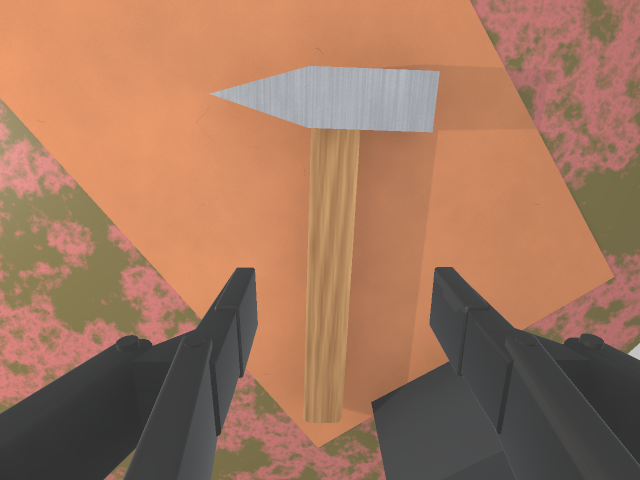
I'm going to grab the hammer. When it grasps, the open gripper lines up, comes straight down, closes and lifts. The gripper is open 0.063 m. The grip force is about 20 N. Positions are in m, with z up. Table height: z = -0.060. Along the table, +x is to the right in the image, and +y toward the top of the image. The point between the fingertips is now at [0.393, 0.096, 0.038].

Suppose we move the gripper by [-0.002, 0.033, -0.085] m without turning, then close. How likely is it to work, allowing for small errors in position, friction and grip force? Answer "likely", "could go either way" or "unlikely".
likely

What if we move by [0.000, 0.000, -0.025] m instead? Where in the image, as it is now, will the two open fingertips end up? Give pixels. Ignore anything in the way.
[265, 271] and [414, 271]

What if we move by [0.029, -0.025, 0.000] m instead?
[337, 357] and [502, 357]

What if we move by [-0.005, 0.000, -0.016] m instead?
[250, 279] and [407, 279]

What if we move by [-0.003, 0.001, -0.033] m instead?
[260, 263] and [402, 262]

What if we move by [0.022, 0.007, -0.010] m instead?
[318, 270] and [483, 269]

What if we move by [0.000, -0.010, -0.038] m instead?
[270, 281] and [406, 280]

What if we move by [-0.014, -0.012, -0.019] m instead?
[231, 304] and [382, 303]

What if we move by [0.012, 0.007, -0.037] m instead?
[295, 245] and [435, 245]
